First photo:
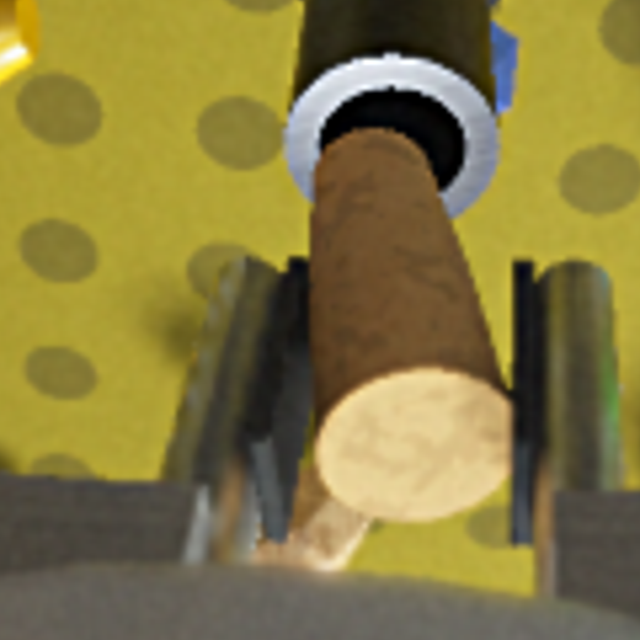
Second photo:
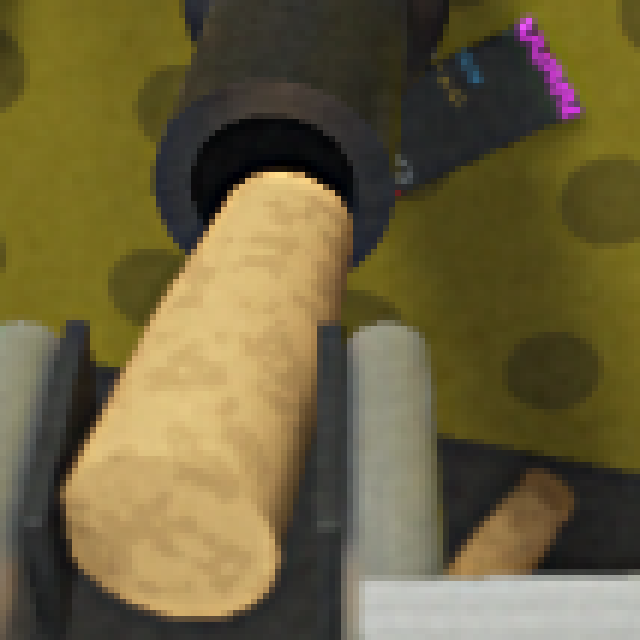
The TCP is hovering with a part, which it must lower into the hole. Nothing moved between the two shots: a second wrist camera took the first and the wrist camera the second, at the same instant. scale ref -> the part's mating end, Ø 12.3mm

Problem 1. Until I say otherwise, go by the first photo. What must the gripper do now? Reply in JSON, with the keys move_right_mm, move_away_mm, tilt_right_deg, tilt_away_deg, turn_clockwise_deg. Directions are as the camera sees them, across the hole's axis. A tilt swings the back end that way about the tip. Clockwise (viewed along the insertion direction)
{"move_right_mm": 1.7, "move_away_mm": 0.3, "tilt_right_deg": -7, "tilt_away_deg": 5, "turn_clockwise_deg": 0}
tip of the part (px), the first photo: (370, 180)
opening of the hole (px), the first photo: (392, 149)
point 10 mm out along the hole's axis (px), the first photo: (390, 221)
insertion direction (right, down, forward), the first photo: [-0.06, -0.58, 0.81]
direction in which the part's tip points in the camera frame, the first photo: [-0.18, -0.52, 0.84]
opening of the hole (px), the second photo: (272, 189)
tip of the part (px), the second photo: (288, 228)
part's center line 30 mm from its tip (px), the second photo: (177, 511)
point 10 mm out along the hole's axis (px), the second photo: (258, 257)
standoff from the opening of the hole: 5 mm
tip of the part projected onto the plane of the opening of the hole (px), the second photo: (294, 195)
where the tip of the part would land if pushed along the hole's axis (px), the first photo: (372, 145)
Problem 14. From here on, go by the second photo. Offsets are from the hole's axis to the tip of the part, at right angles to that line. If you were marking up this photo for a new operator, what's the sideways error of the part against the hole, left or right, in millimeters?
Right, 2 mm
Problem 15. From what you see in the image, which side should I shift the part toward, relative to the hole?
The left
